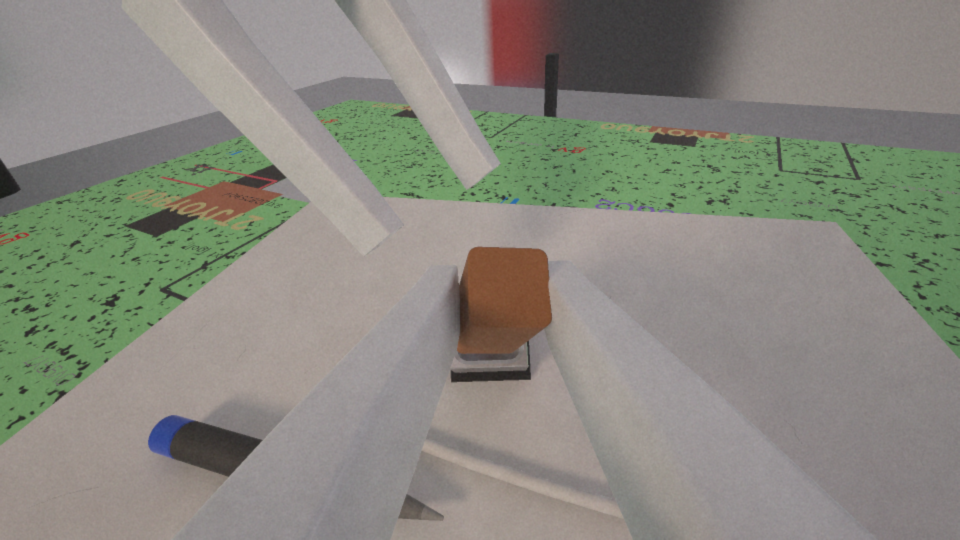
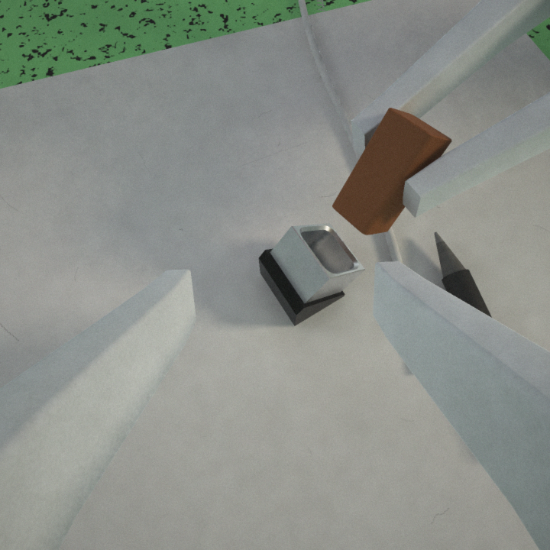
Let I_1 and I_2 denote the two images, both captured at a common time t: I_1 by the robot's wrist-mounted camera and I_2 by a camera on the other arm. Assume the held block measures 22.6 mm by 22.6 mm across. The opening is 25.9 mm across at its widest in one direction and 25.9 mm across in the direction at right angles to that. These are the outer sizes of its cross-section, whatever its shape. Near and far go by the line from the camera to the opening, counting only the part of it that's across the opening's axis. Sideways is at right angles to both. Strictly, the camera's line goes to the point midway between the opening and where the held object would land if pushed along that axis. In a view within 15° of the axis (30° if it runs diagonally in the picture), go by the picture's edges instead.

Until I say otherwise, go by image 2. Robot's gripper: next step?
Tilt the held block's rear end 11° to the right and 2° toward the viewer, pivoting on its leading end. Move the held block 1.5 mm toward the viewer. Then slide it straight in.

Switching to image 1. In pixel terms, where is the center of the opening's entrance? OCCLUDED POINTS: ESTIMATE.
(487, 328)

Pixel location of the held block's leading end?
(485, 322)

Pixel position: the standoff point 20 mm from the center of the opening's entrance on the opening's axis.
(485, 319)

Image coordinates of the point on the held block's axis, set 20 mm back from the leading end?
(494, 309)

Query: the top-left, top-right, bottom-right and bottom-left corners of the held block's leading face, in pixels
(455, 294), (512, 295), (515, 352), (456, 352)

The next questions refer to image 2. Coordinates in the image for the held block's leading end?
(359, 219)

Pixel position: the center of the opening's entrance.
(330, 248)

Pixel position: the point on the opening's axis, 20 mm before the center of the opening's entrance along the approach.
(356, 220)

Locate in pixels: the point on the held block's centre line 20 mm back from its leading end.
(384, 181)

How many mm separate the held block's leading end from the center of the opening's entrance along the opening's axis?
21.0 mm

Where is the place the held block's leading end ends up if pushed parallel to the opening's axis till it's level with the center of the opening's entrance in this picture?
(332, 248)

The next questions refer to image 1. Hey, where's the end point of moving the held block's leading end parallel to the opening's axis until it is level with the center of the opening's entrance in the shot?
(487, 332)
